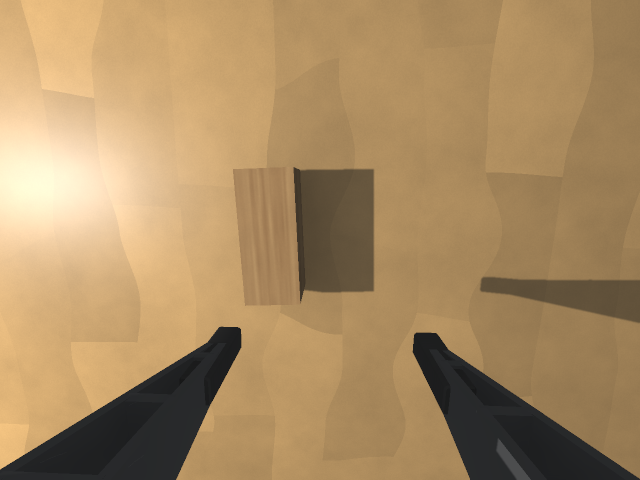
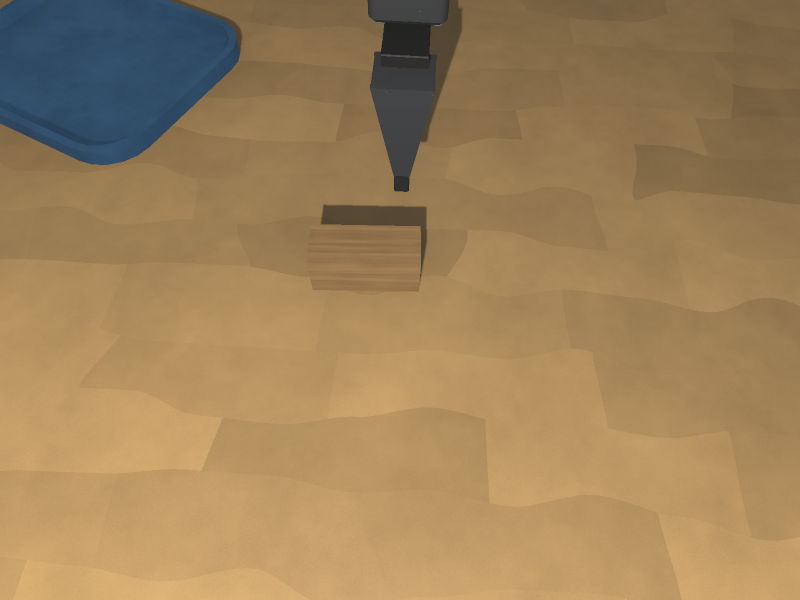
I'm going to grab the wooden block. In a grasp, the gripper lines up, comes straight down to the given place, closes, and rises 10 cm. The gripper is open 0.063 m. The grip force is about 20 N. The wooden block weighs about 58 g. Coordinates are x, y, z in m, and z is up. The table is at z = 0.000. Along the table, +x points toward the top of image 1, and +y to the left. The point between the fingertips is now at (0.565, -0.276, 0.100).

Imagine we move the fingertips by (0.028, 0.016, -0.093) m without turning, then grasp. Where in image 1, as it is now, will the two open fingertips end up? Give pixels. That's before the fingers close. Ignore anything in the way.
(257, 226) and (352, 228)

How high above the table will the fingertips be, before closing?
0.007 m

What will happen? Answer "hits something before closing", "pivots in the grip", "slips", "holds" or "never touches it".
hits something before closing

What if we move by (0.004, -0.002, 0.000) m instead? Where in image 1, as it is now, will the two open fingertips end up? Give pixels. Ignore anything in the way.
(246, 327) and (419, 332)

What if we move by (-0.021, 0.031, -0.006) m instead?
(173, 375) and (327, 381)
